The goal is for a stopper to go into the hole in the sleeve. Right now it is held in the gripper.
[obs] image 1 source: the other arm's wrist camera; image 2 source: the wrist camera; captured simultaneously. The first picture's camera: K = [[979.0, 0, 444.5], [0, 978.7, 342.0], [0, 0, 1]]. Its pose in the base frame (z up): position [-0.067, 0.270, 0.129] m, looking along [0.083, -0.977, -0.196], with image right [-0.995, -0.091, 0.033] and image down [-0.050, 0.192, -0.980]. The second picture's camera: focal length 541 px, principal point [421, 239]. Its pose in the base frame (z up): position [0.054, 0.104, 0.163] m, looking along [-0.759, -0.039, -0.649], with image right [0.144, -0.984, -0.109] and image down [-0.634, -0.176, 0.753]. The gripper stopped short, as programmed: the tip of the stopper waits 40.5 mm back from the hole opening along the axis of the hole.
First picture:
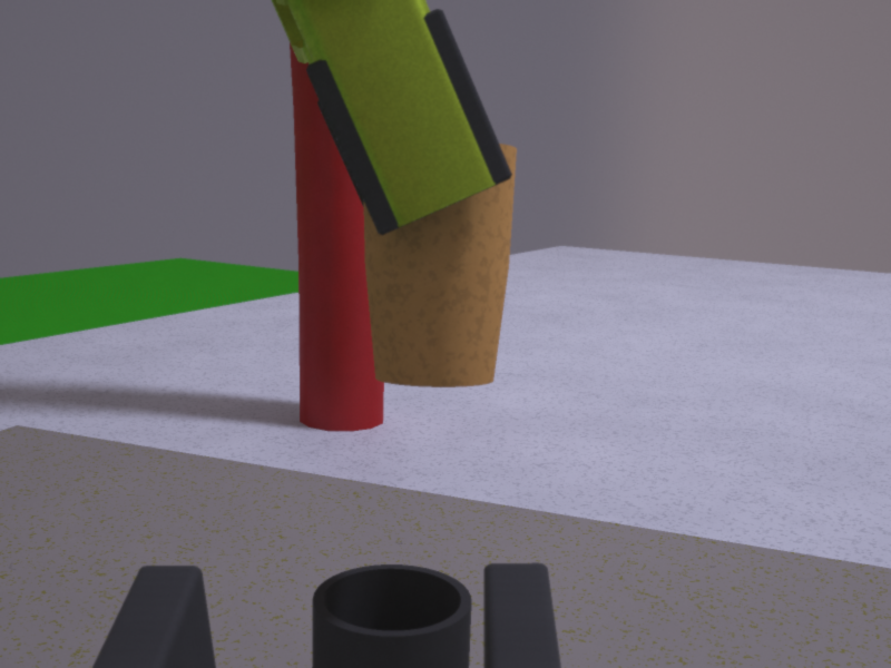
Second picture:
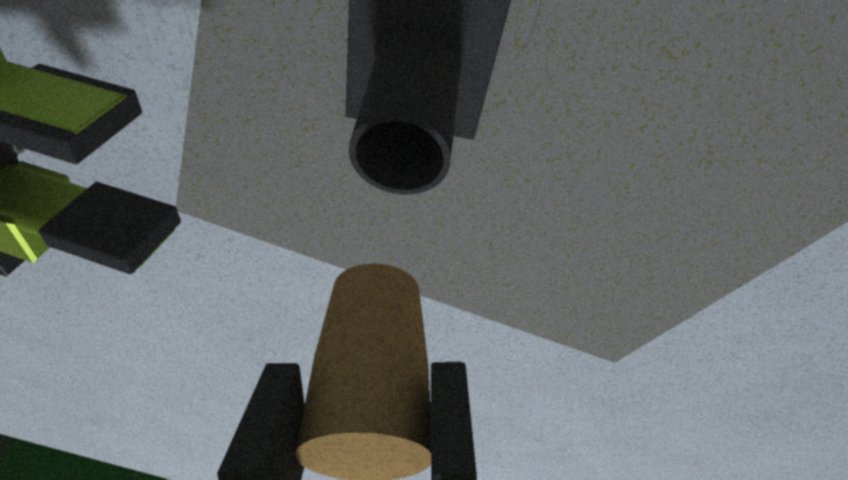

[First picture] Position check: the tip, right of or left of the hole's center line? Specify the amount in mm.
Right, 6 mm
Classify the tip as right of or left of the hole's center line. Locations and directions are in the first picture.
Right
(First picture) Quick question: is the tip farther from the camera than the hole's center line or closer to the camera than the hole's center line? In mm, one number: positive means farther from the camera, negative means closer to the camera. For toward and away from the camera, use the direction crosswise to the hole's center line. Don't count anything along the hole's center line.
0
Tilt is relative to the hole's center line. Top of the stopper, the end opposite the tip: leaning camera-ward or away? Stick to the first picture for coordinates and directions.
Away
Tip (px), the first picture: [434, 379]
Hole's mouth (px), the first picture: [392, 597]
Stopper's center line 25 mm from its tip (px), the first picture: [437, 232]
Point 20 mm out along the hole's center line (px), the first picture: [395, 491]
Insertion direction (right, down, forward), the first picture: [-0.03, 0.98, 0.20]
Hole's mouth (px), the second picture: [399, 157]
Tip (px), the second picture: [376, 290]
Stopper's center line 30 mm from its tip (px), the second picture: [367, 412]
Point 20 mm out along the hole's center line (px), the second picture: [388, 209]
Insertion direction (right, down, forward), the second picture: [0.11, -0.75, 0.65]
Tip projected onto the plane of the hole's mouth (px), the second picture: [399, 174]
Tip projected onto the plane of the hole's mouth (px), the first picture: [427, 598]
